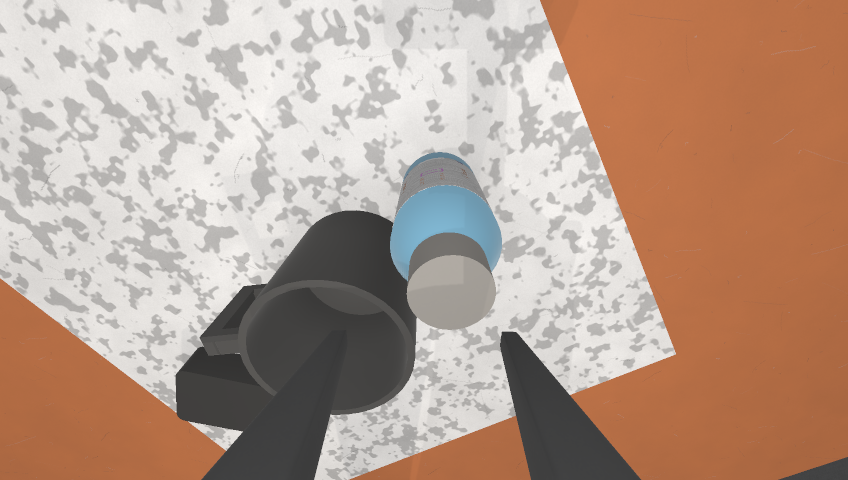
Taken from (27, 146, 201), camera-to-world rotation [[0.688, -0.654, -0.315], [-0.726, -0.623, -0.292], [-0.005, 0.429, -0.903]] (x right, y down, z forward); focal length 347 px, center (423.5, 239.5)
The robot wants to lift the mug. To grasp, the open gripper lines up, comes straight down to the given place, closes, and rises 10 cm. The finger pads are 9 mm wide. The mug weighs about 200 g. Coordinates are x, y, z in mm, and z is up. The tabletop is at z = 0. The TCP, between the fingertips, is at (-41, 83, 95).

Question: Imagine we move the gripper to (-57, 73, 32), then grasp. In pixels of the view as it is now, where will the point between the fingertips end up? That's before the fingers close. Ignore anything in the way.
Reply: (416, 288)

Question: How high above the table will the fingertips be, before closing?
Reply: 32 mm

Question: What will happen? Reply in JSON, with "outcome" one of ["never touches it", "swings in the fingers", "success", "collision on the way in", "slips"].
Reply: {"outcome": "success"}
